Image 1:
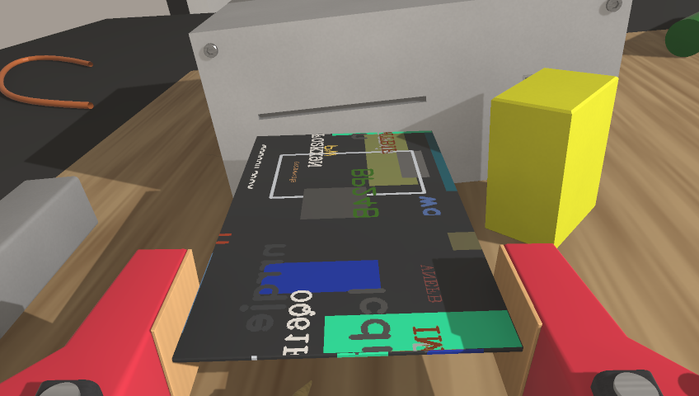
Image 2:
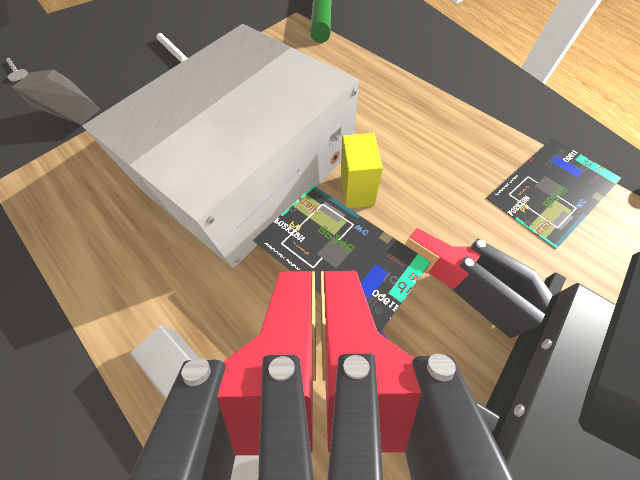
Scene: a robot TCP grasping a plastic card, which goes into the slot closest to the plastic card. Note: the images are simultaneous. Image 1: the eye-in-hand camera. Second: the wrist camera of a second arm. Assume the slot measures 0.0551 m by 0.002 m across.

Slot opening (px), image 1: (341, 108)
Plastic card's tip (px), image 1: (344, 134)
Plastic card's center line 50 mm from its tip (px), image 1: (345, 224)
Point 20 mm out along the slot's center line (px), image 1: (341, 132)
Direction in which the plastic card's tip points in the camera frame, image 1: [-0.01, -0.51, 0.86]
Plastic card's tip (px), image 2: (284, 211)
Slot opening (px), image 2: (269, 197)
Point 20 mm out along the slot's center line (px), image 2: (293, 215)
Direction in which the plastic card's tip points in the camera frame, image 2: [-0.77, -0.55, 0.32]
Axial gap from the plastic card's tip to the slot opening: 11.7 mm
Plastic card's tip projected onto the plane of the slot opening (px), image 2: (270, 201)
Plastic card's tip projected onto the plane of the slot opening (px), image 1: (344, 120)
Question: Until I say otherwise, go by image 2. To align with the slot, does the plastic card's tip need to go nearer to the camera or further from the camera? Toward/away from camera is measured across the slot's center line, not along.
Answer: Nearer
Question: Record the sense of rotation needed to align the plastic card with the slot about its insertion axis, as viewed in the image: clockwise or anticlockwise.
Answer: anticlockwise
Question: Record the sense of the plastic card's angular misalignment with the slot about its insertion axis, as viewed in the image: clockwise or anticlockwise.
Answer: clockwise
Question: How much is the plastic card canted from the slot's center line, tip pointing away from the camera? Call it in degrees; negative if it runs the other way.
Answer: 0.0
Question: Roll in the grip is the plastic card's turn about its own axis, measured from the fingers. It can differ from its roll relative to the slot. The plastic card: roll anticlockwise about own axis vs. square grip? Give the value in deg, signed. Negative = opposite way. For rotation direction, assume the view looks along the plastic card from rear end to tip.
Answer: 1.2
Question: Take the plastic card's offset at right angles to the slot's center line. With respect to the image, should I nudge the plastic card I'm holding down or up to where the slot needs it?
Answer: up
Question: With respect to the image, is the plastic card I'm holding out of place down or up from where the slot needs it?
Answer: down
